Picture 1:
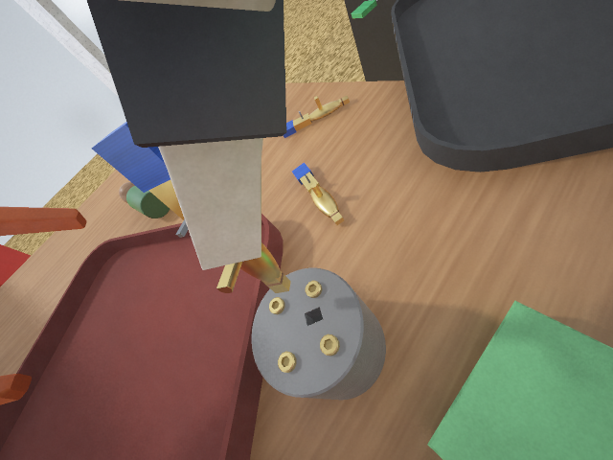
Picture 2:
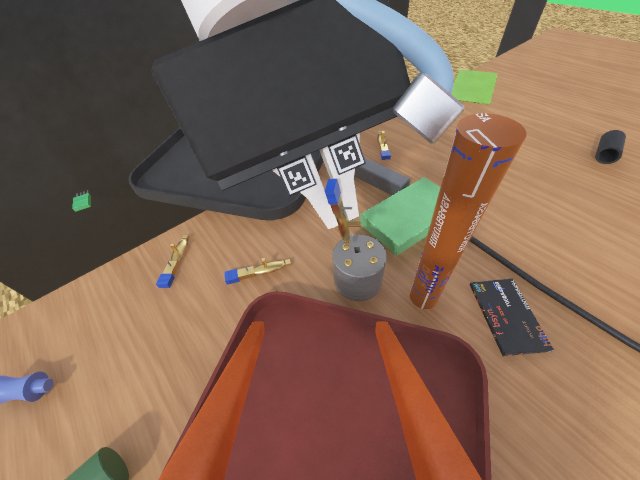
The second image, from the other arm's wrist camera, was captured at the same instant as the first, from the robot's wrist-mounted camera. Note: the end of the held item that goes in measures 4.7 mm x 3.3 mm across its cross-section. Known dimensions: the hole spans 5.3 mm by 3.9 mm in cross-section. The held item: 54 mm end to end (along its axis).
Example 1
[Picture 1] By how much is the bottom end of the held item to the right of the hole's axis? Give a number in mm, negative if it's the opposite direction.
-5

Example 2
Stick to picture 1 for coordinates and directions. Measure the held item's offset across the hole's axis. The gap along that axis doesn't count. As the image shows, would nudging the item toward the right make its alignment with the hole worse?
No

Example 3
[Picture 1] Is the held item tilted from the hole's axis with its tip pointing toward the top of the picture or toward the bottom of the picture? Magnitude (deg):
10° down

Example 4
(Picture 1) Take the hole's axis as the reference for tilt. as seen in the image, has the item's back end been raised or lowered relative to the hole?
it's been raised.

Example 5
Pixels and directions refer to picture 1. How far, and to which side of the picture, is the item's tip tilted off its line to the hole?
3° to the right

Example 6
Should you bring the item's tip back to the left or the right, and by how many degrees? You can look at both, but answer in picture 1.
The left, 3°

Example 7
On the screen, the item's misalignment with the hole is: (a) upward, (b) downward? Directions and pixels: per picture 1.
(a) upward

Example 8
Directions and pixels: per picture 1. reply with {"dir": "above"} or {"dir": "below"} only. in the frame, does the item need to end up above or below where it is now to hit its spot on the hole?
{"dir": "below"}

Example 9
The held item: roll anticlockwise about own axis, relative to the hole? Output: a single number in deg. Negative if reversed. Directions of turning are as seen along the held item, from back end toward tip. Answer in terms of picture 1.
-17

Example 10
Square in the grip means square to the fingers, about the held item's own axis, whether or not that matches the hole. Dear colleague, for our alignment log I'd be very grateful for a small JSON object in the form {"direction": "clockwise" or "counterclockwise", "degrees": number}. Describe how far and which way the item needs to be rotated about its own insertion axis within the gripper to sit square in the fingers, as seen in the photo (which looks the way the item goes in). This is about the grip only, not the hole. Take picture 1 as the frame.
{"direction": "counterclockwise", "degrees": 32}
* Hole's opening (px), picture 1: [313, 316]
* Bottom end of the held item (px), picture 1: [283, 287]
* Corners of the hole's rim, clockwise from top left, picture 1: [304, 313], [319, 307], [323, 319], [307, 325]
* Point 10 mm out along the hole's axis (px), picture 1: [299, 306]
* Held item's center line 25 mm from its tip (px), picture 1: [228, 235]
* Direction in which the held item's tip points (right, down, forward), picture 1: [0.47, 0.63, 0.62]
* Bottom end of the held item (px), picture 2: [348, 243]
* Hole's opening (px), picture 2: [357, 249]
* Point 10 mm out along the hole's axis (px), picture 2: [357, 240]
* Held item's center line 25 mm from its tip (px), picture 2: [341, 219]
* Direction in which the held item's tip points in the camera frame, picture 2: [0.25, 0.61, 0.76]
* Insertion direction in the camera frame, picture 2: [0.07, 0.64, 0.76]
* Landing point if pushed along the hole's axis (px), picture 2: [348, 253]
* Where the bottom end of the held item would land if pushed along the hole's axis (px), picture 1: [300, 299]
